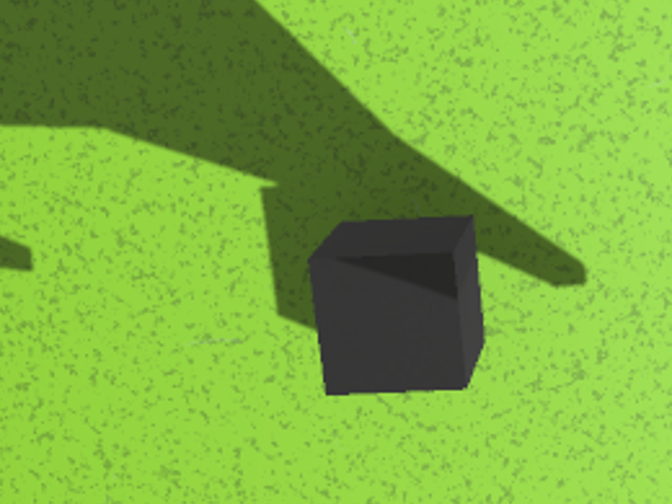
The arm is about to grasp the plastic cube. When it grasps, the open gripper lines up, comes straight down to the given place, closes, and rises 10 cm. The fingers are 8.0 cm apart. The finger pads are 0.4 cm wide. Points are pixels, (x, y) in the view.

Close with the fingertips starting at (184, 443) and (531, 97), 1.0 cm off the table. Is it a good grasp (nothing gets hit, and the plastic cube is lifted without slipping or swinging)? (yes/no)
no
